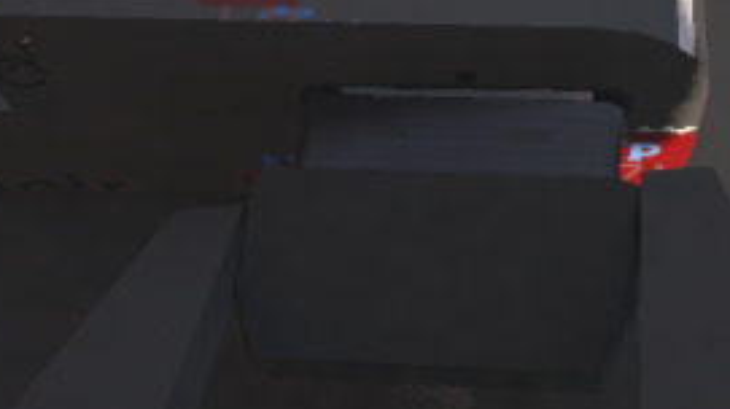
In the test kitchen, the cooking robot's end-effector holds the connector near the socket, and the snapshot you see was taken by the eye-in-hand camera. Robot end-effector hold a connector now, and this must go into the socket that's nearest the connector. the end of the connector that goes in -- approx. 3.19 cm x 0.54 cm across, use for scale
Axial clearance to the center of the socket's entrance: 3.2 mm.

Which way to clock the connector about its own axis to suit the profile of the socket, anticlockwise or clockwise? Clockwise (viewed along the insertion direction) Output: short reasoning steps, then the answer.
Across its leading end, its midline runs from (308,104) to (624,113)
Matched to the socket, that would run from (302,91) to (624,125)
So it's rolled about 10° anticlockwise
Final answer: Clockwise

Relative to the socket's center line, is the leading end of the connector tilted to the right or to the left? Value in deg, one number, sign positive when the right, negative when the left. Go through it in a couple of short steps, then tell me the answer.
Leading end at (464,109)
20 mm back along its center line: (438,299)
If it were straight, that would be at (460,300)
The difference has a component of 21.7 px to the left
At about 10.82 px/mm, that's 21.7 / 10.82 = 2.0 mm
Its tail end leans asin(2.0 / 20) = 6° that way, so its leading end points to the right
Final answer: 6

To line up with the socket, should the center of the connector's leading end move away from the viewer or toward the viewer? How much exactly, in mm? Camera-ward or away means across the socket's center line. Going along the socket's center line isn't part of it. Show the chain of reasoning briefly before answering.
Leading end at (464,109), socket at (468,101)
Gap along the axis ≈ 3.2 mm
Pushed straight in, it lands at (465,80)
Its miss has a component of 21.3 px toward the viewer
Scale that way ≈ 4.63 px/mm
Offset = 21.3 / 4.63 = 4.6 mm
Final answer: 4.6 mm away
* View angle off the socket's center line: 63 degrees
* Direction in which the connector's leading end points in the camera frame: [0.07, -0.93, 0.35]
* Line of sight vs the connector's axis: 63 degrees
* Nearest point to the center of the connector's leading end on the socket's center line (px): (467,129)
